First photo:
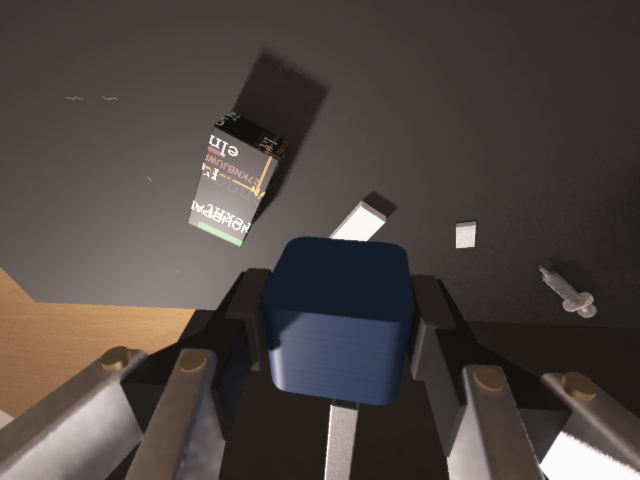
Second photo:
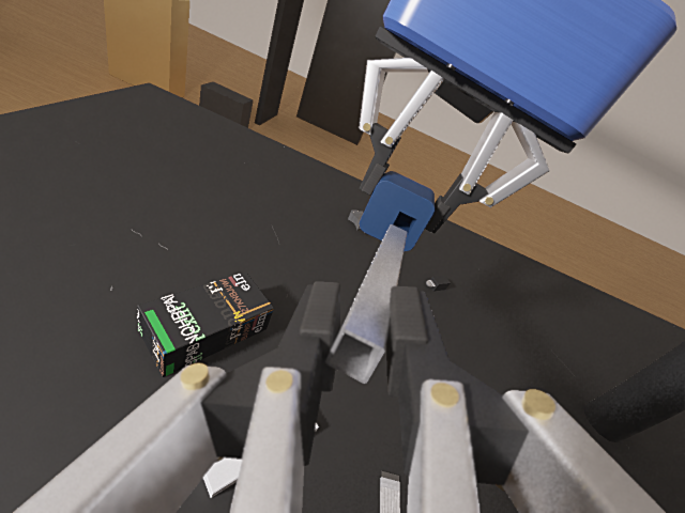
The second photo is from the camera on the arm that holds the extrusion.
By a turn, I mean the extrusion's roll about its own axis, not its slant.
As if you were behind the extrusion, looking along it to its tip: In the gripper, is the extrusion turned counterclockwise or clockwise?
Clockwise
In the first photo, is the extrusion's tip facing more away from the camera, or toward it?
Toward
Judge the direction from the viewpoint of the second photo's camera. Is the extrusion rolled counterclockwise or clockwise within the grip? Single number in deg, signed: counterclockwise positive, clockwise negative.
-22.0
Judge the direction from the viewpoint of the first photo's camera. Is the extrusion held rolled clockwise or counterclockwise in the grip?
Counterclockwise
